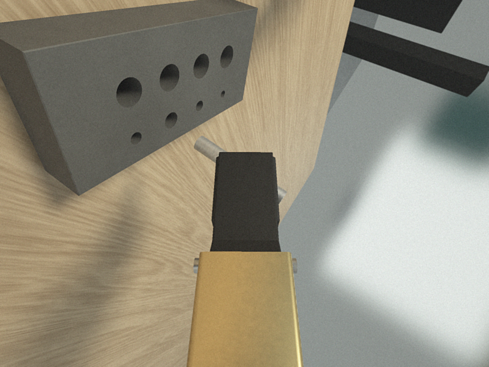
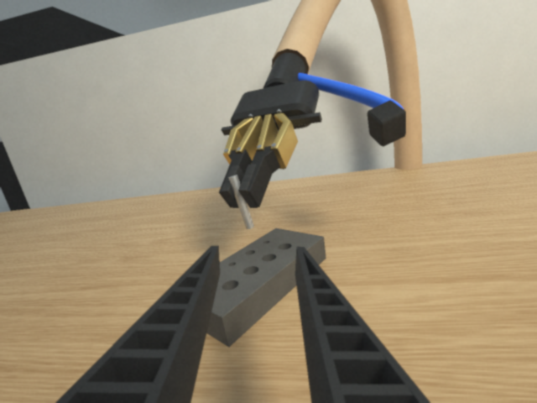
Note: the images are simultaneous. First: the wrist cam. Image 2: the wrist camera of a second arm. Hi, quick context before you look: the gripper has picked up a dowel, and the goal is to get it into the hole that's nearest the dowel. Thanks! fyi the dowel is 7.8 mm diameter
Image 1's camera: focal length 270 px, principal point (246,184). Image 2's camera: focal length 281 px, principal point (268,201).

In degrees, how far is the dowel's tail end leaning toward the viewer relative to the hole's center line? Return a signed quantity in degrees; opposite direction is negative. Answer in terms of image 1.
-8
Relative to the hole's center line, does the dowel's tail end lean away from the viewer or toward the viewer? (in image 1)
Away
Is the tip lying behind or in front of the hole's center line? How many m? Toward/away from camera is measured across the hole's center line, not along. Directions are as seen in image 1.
0.0040 m in front
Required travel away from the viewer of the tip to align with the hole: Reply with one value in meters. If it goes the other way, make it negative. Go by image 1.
0.0040
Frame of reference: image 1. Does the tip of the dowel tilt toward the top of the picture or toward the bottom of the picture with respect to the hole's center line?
Up
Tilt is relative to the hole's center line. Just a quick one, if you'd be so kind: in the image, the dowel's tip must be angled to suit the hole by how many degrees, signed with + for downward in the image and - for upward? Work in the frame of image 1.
+5°
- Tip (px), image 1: (198,142)
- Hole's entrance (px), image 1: (171,120)
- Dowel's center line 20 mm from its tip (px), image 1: (231,164)
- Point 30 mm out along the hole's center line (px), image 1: (215,144)
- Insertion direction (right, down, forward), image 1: [-0.83, -0.48, 0.29]
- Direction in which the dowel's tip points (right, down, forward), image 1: [-0.82, -0.55, 0.15]
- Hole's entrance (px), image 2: (250,252)
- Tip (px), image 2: (250,227)
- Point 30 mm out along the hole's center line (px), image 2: (244,222)
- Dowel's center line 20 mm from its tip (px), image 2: (243,207)
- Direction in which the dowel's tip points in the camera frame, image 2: [0.29, 0.93, 0.21]
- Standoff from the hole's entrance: 0.0233 m
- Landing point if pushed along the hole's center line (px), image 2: (254,250)
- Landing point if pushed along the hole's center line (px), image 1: (164,123)
